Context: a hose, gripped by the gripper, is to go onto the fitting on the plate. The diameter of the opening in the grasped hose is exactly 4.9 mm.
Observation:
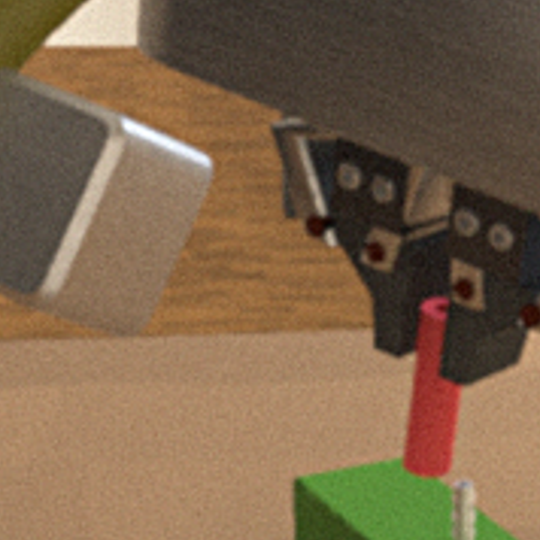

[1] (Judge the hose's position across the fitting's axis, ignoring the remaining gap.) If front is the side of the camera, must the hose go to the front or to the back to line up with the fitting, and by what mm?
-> To the front, 5 mm.
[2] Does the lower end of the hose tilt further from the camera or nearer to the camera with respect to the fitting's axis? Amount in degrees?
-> 5° further
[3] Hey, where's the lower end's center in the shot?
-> (426, 467)
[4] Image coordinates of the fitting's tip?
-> (463, 484)
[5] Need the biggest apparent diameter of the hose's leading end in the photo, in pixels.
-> 49
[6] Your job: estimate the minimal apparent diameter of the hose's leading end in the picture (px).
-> 22
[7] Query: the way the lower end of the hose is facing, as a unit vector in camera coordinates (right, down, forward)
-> [-0.16, 0.92, 0.35]
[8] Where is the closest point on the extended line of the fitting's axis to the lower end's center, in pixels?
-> (463, 477)
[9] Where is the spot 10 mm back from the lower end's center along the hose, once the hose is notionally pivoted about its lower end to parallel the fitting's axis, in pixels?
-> (426, 418)
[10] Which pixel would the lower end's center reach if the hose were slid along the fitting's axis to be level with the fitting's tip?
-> (426, 473)
